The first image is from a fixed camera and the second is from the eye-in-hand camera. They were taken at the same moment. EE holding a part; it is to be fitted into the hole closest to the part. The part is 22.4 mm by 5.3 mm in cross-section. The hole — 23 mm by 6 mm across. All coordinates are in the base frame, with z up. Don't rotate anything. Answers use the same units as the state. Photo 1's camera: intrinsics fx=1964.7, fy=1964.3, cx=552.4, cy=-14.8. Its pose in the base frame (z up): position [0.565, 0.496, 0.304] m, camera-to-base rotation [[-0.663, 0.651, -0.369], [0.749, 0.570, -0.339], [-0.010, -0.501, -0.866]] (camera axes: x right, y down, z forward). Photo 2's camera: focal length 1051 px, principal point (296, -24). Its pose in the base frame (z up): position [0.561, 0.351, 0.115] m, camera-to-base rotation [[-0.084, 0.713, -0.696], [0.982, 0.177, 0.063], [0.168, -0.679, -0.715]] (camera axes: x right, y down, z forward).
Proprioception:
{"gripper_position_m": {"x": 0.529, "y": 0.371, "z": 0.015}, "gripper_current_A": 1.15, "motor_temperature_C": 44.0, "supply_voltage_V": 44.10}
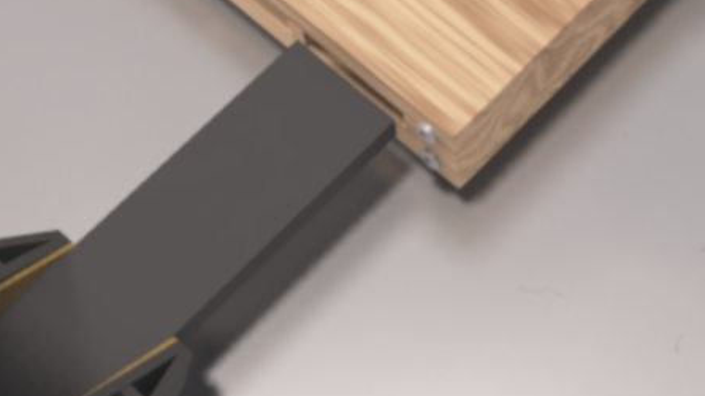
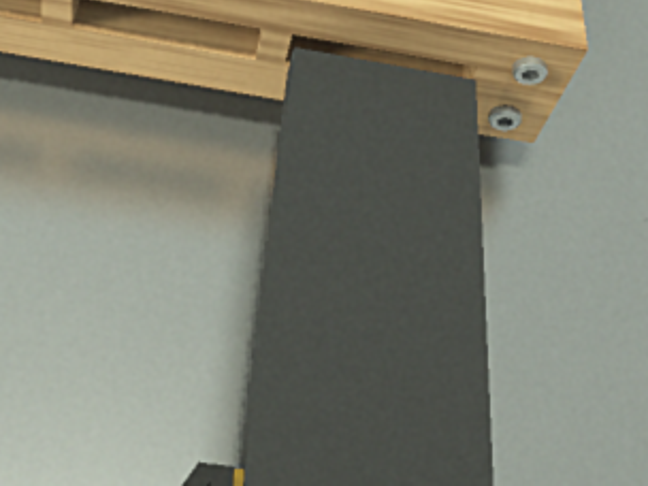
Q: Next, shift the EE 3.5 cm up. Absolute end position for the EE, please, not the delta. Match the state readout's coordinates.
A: {"x": 0.529, "y": 0.371, "z": 0.050}
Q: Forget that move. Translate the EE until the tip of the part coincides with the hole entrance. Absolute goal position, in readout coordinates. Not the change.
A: {"x": 0.527, "y": 0.371, "z": 0.015}
